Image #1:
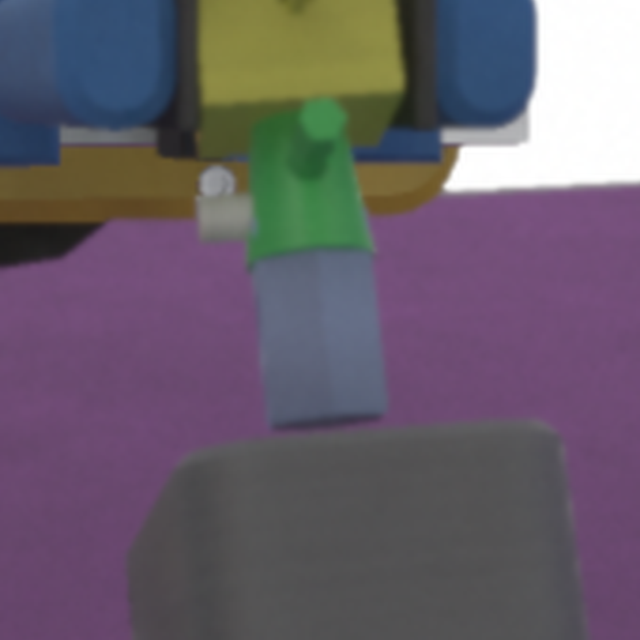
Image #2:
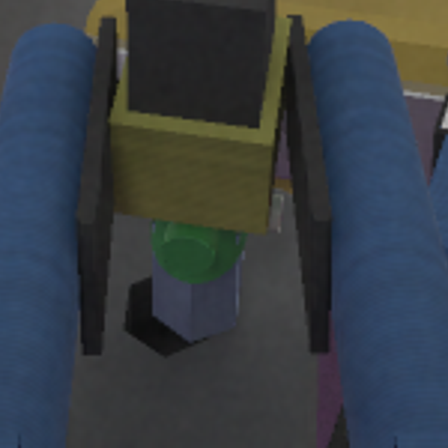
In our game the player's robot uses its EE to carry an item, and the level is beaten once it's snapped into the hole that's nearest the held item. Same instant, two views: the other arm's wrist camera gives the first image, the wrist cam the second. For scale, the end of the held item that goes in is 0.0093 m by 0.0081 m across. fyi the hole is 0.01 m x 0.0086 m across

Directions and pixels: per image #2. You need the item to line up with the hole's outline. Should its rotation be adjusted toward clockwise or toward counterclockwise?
It should be adjusted toward counterclockwise.
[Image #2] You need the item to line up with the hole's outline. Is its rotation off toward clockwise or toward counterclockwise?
It's off toward clockwise.
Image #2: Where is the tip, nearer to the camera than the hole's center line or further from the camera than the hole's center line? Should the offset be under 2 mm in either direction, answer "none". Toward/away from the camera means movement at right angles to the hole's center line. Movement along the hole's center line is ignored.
none
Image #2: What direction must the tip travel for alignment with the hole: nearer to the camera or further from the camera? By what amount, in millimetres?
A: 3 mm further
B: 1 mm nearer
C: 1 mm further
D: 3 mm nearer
C
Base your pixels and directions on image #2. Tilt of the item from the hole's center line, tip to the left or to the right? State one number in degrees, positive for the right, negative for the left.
-1
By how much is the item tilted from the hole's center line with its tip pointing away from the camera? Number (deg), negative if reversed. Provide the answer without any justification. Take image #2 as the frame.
-3
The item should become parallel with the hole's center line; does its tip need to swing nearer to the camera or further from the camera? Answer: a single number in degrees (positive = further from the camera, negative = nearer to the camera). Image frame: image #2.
3
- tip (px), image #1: [327, 422]
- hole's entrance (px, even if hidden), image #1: [374, 463]
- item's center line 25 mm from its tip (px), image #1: [291, 76]
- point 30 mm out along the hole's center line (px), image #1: [329, 54]
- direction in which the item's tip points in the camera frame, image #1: [0.11, 0.98, -0.17]
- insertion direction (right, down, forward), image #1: [0.11, 0.97, -0.22]
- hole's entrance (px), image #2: [169, 310]
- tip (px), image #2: [197, 302]
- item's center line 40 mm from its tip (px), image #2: [205, 6]
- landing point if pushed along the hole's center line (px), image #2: [197, 320]
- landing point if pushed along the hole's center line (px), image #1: [332, 469]
